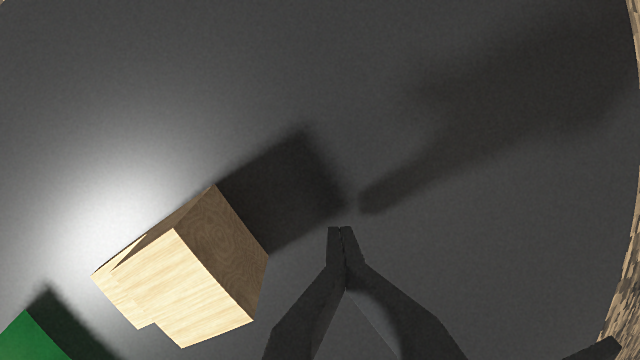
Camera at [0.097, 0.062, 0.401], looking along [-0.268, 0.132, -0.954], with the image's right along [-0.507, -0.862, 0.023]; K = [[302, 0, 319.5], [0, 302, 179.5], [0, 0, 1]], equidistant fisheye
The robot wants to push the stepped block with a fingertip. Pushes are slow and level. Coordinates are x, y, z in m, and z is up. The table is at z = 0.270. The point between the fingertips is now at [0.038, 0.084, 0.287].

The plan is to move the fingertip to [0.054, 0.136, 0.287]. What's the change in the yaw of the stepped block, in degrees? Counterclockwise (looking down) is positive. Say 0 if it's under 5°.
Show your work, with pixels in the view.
The push goes from [339, 239] to [221, 263].
In the view, it goes mostly left.
The center of mass is at [178, 271].
The push's line passes through the center of mass.
Pushing left, through the center of mass, slides it with almost no turn.
Answer: 0
